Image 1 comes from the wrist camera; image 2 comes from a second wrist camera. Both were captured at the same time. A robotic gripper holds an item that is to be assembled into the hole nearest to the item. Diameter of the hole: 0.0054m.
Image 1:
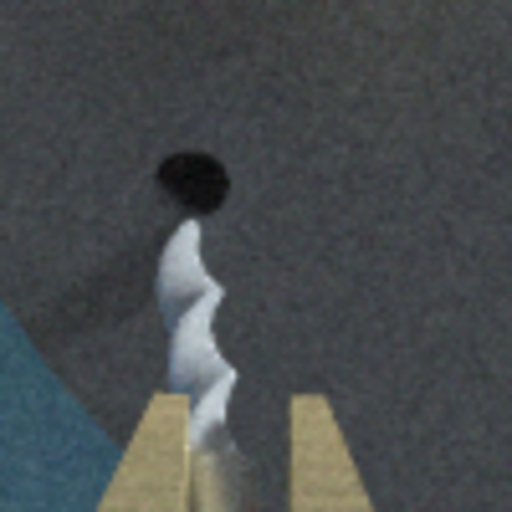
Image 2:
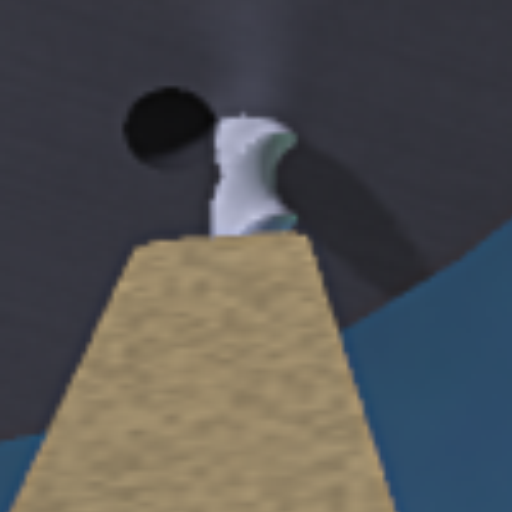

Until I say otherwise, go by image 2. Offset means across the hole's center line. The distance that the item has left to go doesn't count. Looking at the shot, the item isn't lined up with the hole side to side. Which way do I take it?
Left
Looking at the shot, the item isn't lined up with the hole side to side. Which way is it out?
Right
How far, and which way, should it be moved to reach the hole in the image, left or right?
5 mm left
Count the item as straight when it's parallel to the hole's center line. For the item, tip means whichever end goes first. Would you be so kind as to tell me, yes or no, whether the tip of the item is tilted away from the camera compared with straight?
Yes
